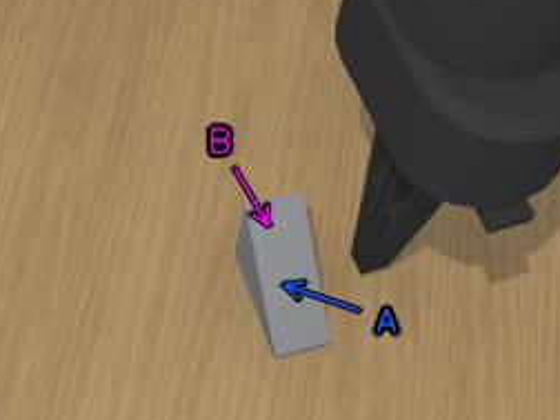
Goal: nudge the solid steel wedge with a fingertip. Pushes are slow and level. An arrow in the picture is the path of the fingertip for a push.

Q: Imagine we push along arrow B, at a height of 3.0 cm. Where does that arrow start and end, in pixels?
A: From [234, 168] to [268, 224]

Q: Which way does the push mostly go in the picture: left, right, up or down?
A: down

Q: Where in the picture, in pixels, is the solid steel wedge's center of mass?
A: [279, 267]

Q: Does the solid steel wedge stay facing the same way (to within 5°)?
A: Yes
